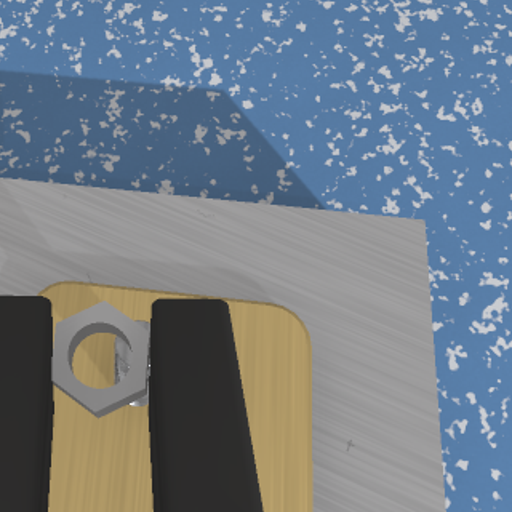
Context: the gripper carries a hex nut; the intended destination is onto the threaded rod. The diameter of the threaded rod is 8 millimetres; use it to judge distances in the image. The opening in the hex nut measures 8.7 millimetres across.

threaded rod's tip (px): x=139, y=343
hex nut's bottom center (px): x=103, y=363
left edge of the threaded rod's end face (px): x=115, y=342
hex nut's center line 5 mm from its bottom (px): x=100, y=357
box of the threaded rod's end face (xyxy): [115, 319, 163, 367]
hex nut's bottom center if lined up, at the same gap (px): x=141, y=306
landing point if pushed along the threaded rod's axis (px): x=103, y=397
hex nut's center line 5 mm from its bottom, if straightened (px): x=102, y=351

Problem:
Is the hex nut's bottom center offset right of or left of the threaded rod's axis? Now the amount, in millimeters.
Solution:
left, 5 mm

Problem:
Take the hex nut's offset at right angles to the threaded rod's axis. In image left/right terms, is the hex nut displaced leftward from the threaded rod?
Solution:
Yes

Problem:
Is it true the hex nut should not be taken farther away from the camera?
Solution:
No

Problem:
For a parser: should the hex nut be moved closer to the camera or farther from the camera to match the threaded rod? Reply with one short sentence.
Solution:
It should be moved farther from the camera.

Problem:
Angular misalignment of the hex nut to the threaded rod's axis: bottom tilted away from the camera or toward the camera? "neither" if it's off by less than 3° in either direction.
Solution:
away
